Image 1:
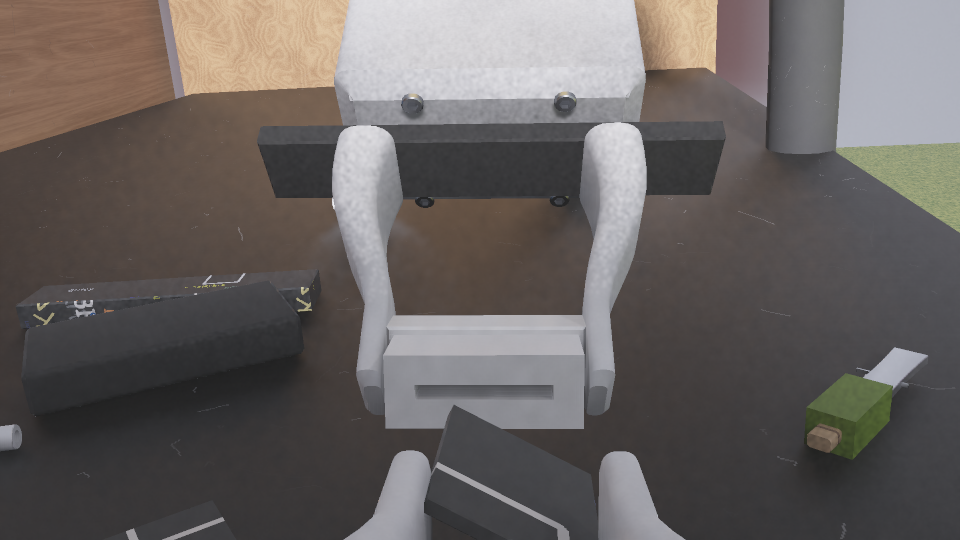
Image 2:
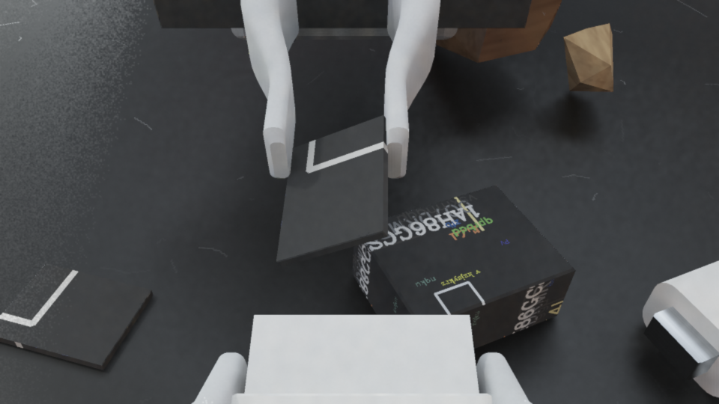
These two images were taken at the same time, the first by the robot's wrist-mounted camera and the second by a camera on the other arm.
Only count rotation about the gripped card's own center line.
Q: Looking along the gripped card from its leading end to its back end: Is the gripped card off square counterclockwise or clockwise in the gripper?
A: Counterclockwise
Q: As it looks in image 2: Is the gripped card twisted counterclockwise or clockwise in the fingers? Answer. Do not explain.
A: Counterclockwise
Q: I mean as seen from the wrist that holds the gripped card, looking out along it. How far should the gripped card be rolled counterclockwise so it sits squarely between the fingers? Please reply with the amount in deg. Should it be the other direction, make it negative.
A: 28
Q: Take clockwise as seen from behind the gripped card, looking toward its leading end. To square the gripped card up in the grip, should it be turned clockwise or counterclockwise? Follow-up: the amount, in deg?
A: Counterclockwise, 28 deg
